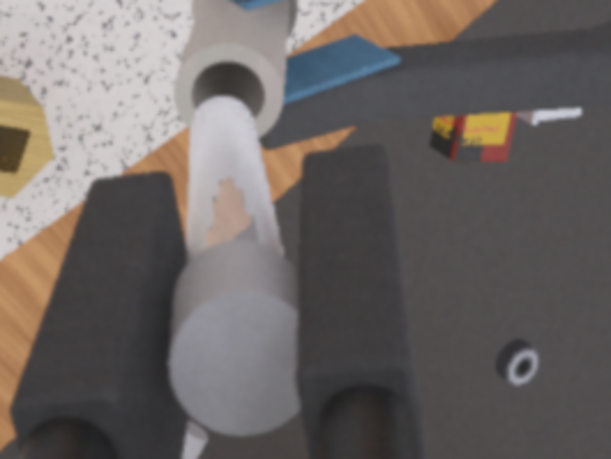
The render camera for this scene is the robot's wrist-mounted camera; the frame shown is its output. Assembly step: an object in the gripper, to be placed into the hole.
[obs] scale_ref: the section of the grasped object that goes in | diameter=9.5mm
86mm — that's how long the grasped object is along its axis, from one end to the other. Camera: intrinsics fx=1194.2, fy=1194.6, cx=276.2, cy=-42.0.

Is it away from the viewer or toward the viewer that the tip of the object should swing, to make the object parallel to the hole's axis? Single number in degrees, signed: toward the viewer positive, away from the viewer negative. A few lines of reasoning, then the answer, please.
Tip at (222, 127)
50 mm back along its center line: (231, 226)
If it were straight, that would be at (185, 323)
The difference has a component of 96.0 px toward the viewer
At about 8.23 px/mm, that's 96.0 / 8.23 = 11.7 mm
Its tail end leans asin(11.7 / 50) = 14° that way, so its tip points away from the viewer
Answer: 14

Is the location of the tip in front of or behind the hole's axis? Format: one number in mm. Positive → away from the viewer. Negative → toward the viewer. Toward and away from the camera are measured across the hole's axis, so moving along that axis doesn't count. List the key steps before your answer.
Tip at (222, 127), hole at (228, 95)
Gap along the axis ≈ 5.9 mm
Pushed straight in, it lands at (225, 110)
Its miss has a component of 15.3 px away from the viewer
Scale that way ≈ 6.05 px/mm
Offset = 15.3 / 6.05 = 2.5 mm
Answer: 2.5

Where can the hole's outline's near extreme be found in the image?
(234, 61)

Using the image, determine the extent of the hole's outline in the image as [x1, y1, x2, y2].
[191, 60, 265, 129]

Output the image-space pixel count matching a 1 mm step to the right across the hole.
6.6

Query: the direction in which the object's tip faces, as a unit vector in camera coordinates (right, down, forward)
[-0.06, -0.07, 1.00]

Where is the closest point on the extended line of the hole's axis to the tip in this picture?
(225, 111)
